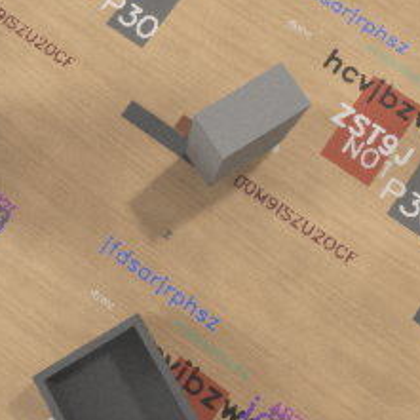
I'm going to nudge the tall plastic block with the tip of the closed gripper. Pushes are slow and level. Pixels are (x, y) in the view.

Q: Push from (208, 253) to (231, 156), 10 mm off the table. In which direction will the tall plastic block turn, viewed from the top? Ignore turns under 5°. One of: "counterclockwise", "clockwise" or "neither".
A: clockwise
